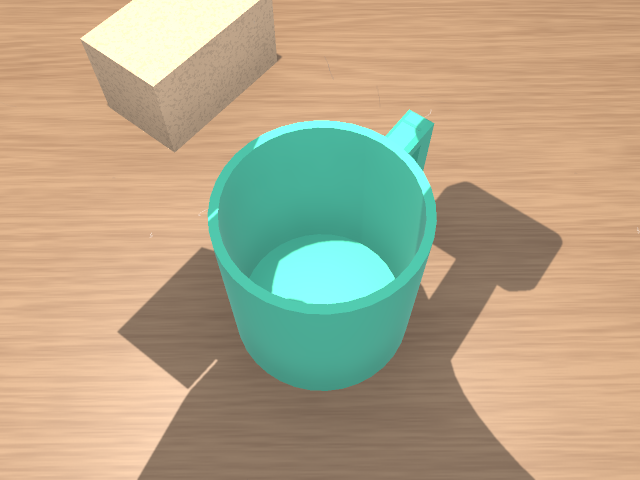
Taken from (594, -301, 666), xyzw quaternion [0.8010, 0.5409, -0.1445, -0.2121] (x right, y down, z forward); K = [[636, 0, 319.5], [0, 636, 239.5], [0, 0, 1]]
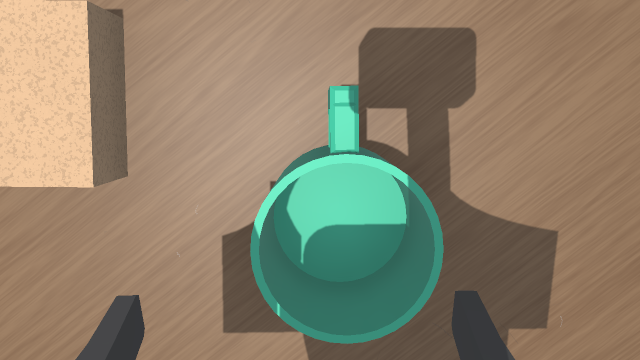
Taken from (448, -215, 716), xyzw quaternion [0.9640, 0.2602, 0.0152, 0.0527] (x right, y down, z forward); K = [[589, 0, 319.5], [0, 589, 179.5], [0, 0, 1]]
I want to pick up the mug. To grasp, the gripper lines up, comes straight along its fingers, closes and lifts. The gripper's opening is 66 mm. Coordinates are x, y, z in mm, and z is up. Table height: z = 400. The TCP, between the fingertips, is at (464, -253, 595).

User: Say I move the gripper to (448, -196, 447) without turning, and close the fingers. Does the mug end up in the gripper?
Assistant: Yes

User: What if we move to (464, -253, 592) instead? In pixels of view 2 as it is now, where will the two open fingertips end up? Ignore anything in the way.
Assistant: (145, 308) and (449, 303)

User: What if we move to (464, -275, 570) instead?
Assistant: (128, 353) and (385, 349)

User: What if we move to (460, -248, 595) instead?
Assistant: (135, 285) and (447, 281)
